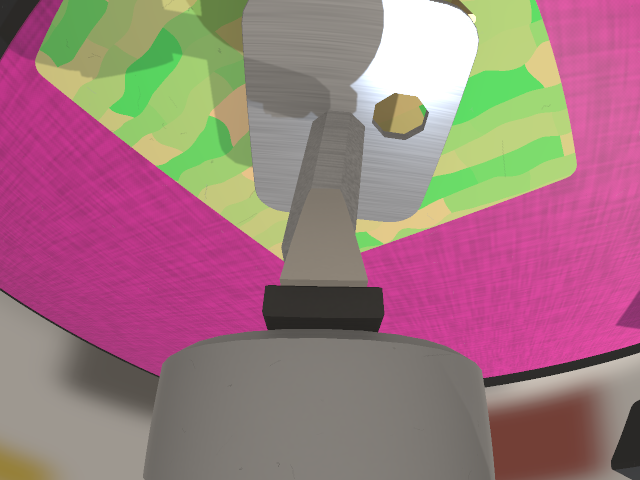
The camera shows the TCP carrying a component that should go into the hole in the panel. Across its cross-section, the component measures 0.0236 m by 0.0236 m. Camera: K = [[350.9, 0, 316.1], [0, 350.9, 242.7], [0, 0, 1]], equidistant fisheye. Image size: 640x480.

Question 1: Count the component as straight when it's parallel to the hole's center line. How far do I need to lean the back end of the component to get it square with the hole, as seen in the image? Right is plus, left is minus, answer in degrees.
4°
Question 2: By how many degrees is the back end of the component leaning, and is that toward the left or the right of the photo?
4°, toward the left.
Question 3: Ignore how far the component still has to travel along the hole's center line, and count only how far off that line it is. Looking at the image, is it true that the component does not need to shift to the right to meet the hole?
No
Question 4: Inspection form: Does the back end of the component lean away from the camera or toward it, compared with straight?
The back end leans 2° away from the camera.
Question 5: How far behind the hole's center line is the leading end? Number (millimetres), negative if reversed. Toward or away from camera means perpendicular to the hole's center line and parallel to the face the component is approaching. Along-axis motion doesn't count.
-5.0
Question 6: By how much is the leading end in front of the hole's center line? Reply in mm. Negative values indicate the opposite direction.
5.0
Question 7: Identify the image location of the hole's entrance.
[400, 117]
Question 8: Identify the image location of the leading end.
[338, 130]
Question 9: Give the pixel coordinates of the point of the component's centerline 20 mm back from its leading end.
[333, 159]
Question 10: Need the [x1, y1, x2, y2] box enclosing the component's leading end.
[315, 111, 362, 148]
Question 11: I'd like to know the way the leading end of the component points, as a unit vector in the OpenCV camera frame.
[0.15, -0.83, 0.54]
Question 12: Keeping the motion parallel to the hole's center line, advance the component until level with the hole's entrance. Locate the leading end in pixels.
[339, 111]
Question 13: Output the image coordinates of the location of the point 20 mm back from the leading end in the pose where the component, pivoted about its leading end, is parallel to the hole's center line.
[336, 158]
